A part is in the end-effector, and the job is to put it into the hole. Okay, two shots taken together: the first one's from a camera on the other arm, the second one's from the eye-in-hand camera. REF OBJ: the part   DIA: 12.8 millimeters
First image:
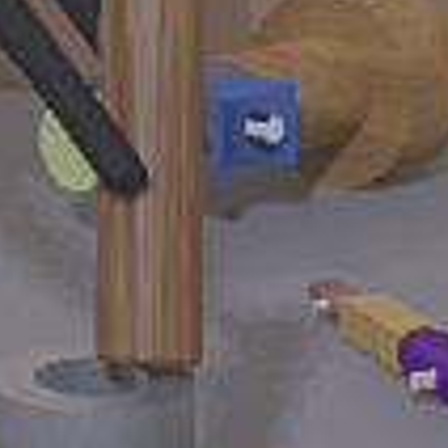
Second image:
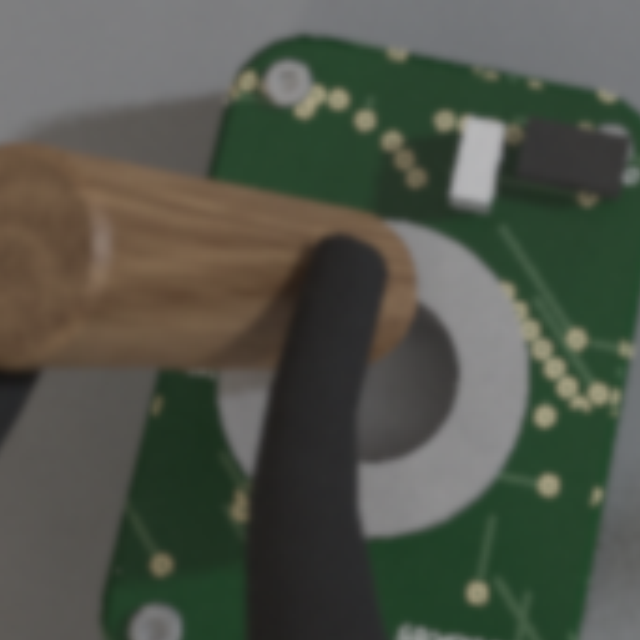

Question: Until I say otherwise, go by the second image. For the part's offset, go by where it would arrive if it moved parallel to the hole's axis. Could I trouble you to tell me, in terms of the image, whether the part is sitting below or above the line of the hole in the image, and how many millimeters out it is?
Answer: Above, 6.5 mm
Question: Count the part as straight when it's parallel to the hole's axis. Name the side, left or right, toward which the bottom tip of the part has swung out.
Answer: right
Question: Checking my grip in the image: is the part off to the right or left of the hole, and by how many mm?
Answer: Left, 2.3 mm
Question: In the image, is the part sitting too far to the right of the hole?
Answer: No
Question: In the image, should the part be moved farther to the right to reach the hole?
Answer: Yes
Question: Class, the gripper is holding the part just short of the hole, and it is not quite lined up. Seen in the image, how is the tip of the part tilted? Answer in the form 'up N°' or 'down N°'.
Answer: up 4°
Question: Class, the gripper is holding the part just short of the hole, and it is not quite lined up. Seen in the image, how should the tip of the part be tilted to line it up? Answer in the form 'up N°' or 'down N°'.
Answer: down 4°
